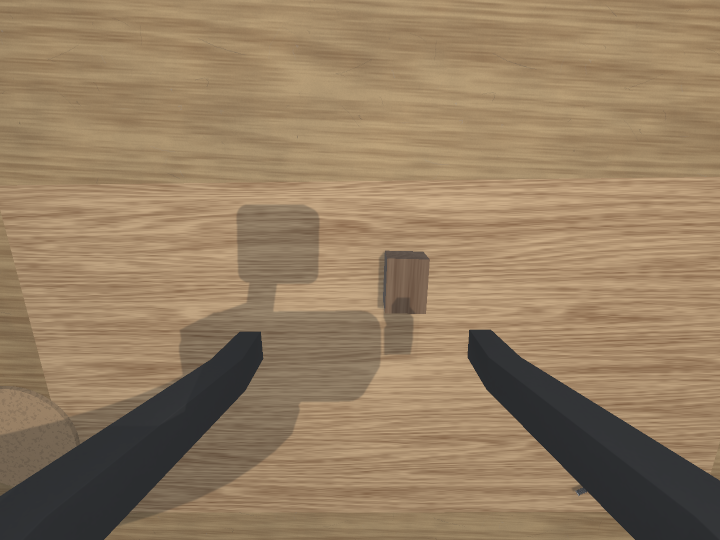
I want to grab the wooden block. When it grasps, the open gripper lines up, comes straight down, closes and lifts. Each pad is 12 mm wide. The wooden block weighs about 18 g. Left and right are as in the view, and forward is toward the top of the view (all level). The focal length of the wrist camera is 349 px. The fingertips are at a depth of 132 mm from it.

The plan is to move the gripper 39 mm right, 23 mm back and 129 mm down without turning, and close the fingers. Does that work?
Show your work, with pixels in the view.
Open fingertips: [364, 294] and [468, 293]
Their height above the table: 7 mm
Way in: clear.
The fingers overlap it by 20 mm from their tips.
Width at the pads: 30 mm
Once gripped, the pads press on it head-on.
Weight: about 18 g
Center of mass: [404, 281], 12 mm horizontally from the middle of where it's gripped
The pads can hold that.
Answer: Yes

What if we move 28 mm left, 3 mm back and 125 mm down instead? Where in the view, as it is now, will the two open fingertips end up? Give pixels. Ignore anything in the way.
[272, 270] and [379, 269]

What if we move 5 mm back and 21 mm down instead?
[276, 334] and [453, 333]

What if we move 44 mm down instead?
[286, 304] and [442, 303]

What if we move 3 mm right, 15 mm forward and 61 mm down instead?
[298, 267] and [443, 266]

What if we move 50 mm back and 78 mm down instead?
[302, 360] and [425, 359]

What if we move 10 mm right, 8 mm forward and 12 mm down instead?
[293, 312] and [486, 311]

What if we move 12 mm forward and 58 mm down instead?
[291, 274] and [438, 273]

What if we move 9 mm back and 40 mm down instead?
[285, 324] and [443, 323]
